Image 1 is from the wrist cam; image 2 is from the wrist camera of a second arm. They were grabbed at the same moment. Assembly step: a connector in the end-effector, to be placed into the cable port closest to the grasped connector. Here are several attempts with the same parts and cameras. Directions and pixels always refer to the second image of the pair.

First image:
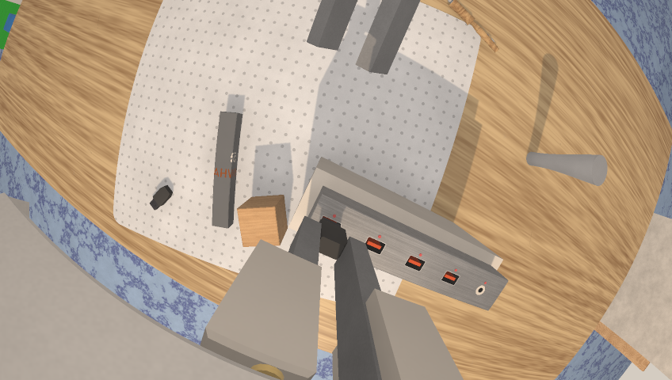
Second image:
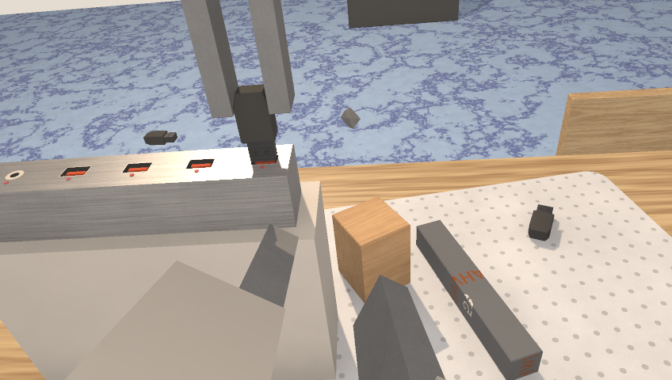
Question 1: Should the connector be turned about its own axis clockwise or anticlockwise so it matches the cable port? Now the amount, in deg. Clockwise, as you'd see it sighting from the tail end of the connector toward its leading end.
0 degrees
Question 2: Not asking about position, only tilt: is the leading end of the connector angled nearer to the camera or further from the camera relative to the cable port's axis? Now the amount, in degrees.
0 degrees
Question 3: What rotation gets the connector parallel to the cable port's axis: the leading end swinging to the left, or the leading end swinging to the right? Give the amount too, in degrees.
0 degrees

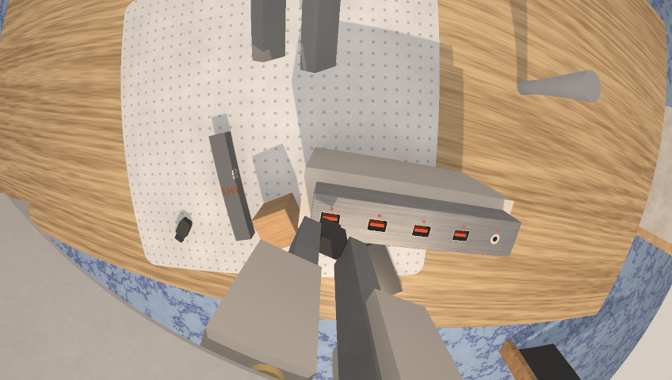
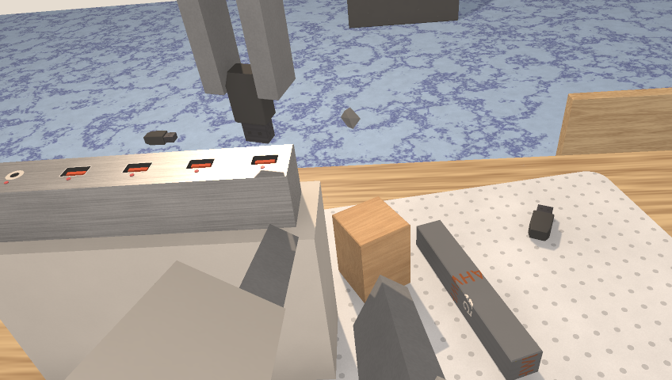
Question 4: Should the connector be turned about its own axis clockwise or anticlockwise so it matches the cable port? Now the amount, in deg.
17 degrees anticlockwise
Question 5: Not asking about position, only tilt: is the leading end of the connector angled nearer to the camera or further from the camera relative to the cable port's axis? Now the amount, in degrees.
5 degrees further
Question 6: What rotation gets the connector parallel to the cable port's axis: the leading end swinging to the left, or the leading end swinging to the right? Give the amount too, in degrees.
1 degree left

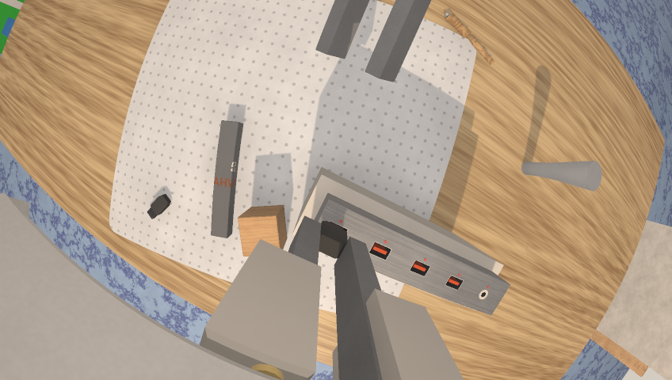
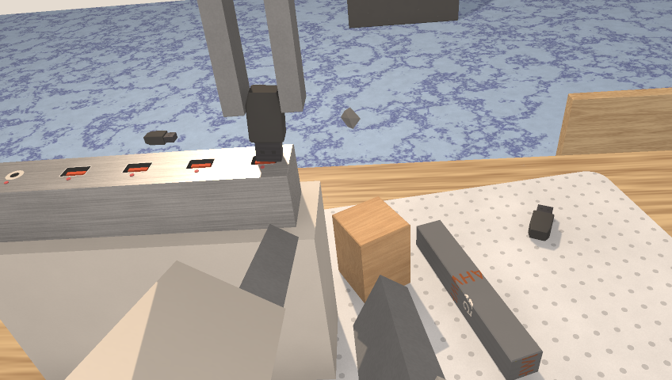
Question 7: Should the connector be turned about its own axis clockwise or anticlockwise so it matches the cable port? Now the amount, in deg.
0 degrees
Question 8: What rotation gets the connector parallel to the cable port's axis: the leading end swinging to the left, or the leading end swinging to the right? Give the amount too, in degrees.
5 degrees right

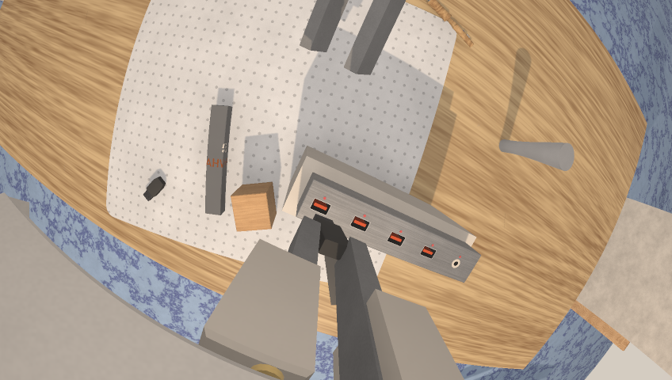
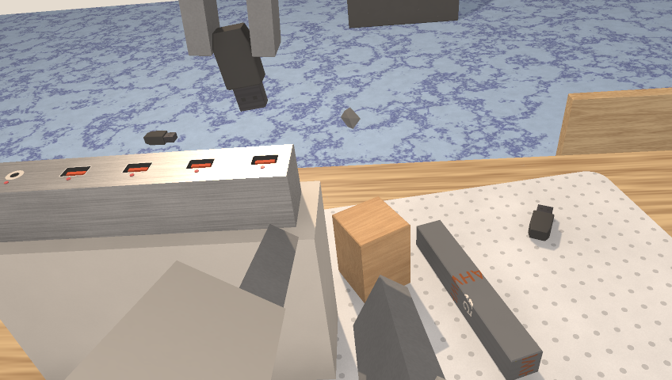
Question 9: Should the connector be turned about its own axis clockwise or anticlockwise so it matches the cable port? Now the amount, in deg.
0 degrees
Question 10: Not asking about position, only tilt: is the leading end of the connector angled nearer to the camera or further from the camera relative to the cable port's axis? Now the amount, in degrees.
2 degrees nearer
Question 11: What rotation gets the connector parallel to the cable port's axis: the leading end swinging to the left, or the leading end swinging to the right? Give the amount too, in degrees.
6 degrees left

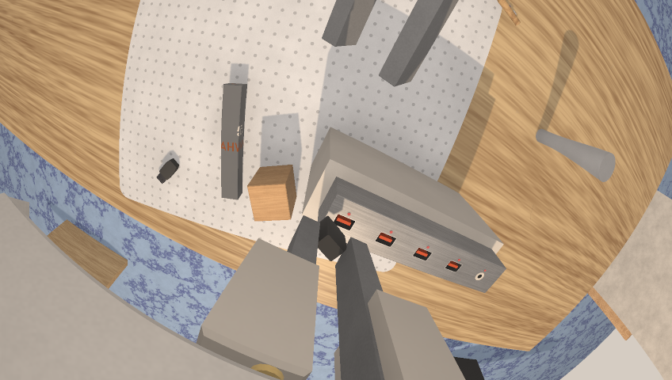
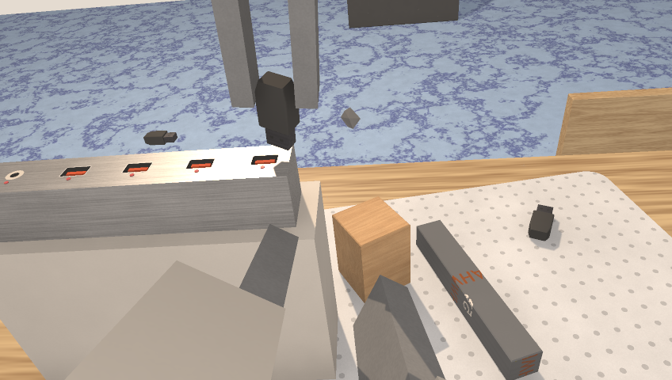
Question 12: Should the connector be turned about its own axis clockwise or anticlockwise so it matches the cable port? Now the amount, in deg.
25 degrees anticlockwise
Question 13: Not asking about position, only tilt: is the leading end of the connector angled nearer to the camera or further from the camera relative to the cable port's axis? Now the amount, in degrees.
13 degrees further
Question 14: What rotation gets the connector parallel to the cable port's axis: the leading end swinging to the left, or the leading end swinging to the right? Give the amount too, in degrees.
3 degrees right

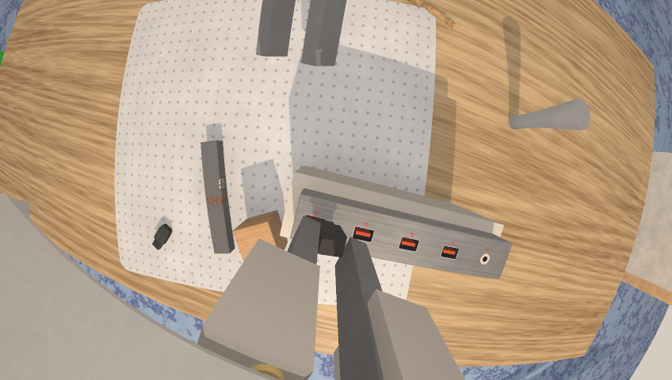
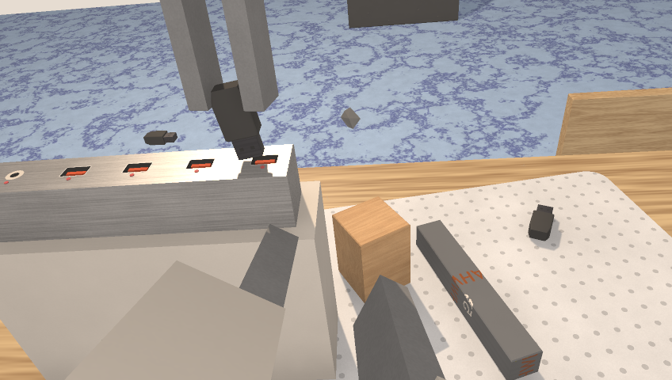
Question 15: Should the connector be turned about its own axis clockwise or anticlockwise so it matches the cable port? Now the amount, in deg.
2 degrees clockwise
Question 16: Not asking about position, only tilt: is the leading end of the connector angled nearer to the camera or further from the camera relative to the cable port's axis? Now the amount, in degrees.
4 degrees nearer
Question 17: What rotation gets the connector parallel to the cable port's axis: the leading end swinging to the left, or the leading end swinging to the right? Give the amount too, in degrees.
7 degrees left
